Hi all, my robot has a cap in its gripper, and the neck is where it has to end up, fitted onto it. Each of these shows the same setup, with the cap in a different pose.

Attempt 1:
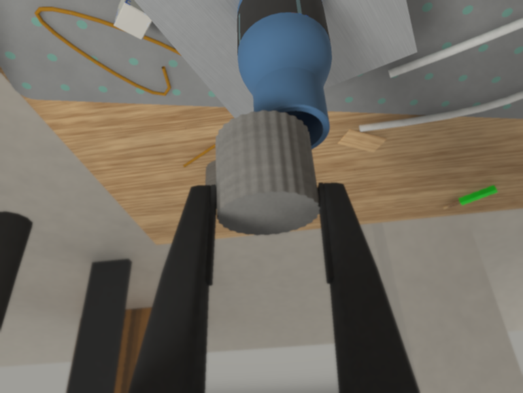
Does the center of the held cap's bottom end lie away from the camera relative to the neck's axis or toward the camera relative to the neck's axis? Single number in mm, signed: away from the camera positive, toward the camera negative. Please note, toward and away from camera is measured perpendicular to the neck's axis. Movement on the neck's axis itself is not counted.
-4
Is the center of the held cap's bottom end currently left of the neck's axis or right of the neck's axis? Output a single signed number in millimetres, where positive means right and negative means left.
-11
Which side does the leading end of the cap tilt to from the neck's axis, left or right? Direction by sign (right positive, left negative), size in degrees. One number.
-1
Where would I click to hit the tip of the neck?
(292, 132)
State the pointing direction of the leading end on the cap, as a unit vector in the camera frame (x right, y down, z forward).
[-0.07, -0.89, 0.46]
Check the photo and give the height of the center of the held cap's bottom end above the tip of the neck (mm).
6

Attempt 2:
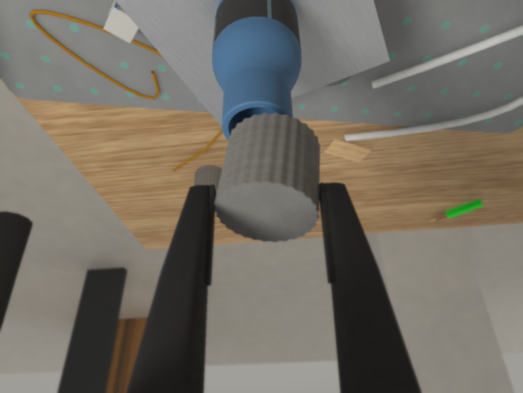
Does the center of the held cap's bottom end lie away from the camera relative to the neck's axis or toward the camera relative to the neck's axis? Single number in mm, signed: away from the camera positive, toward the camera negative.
-3
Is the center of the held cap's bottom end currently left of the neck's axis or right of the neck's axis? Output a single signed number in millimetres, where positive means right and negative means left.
6
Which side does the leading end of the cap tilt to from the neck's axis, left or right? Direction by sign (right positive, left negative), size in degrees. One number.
7
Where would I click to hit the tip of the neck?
(257, 129)
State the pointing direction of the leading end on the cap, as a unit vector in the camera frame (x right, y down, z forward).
[0.11, -0.79, 0.60]
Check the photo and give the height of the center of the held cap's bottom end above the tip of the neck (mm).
13

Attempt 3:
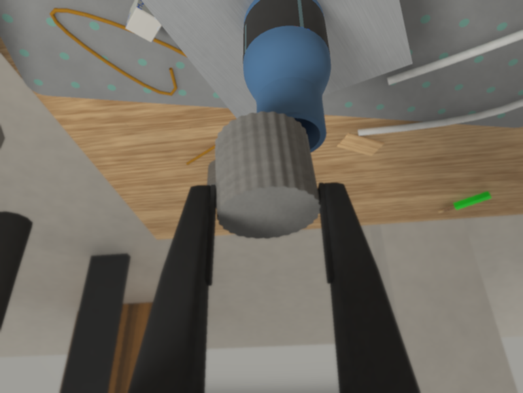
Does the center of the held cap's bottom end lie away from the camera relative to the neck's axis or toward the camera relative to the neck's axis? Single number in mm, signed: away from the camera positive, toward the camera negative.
-12
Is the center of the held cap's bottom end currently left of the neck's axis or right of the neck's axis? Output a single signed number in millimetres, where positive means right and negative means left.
-11
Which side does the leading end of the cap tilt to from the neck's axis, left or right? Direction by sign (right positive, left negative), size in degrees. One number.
-4
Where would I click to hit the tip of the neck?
(291, 137)
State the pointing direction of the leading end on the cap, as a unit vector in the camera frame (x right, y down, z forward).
[-0.08, -0.84, 0.53]
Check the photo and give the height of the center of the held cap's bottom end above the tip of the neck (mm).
12

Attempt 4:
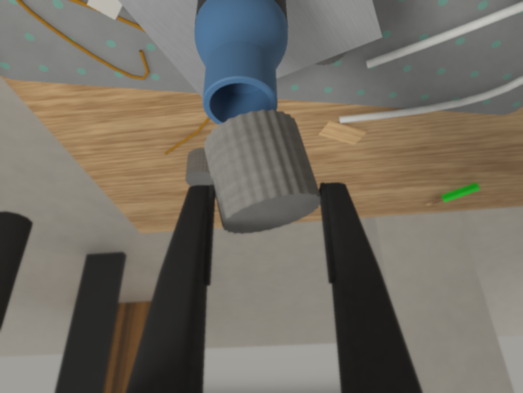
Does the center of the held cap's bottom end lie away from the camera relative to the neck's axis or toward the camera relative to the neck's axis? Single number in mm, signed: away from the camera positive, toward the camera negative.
-1
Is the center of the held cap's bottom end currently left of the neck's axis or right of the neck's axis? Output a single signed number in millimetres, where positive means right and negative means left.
4
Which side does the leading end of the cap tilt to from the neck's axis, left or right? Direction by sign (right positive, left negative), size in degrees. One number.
-14
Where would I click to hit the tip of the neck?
(240, 106)
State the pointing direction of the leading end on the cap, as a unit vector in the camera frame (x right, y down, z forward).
[-0.25, -0.91, 0.34]
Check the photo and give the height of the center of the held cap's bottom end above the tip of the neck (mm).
15
